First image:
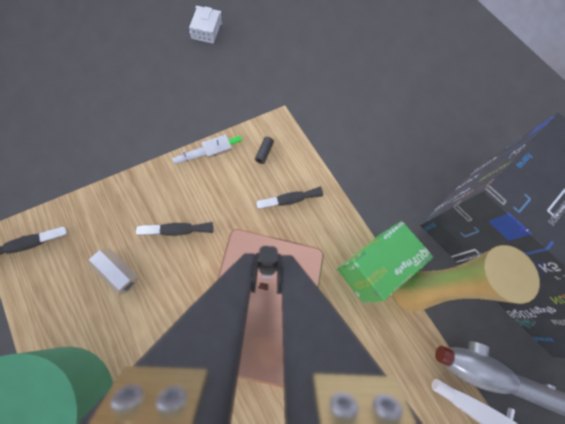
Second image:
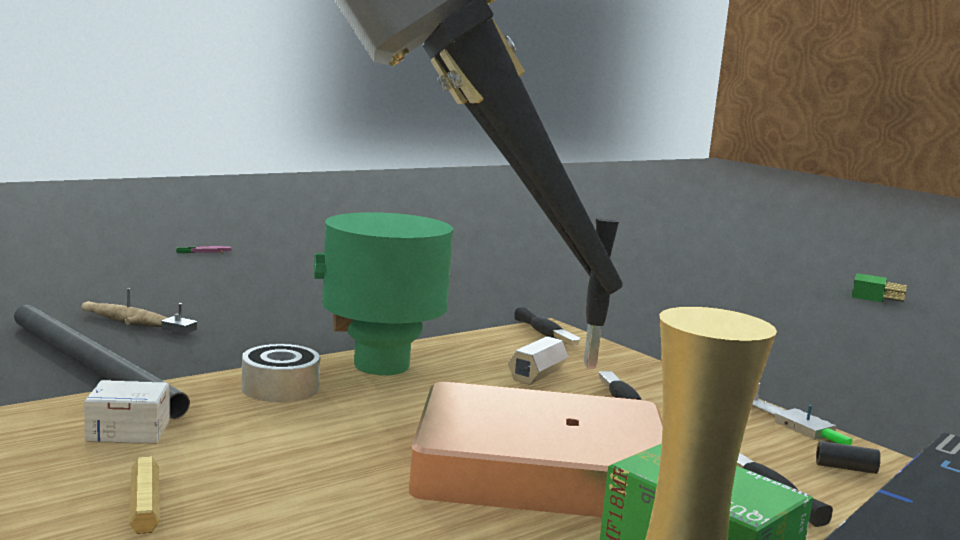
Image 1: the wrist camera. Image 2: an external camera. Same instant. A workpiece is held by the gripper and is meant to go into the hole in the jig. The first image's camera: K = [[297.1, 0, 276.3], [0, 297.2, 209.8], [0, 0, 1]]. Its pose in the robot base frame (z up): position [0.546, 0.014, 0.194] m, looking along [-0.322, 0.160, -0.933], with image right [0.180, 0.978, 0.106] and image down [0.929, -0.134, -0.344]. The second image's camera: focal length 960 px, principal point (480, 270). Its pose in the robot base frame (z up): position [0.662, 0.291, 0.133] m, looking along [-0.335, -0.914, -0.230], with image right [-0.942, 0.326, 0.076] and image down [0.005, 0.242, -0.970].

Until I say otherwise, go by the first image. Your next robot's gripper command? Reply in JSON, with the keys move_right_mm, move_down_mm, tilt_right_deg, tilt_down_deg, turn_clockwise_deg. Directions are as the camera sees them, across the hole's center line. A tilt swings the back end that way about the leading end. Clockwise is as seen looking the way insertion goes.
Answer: {"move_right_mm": -0.5, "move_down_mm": 3.6, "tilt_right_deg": 4, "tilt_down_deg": 2, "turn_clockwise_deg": 10}
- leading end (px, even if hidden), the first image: (267, 275)
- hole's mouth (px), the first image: (263, 286)
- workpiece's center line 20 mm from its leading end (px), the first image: (267, 268)
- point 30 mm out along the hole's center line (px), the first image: (267, 279)
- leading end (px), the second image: (590, 367)
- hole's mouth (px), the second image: (572, 422)
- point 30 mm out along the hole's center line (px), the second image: (582, 333)
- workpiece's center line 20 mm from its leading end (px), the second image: (597, 305)
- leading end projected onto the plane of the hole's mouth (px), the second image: (584, 422)
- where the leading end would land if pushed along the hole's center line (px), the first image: (264, 279)
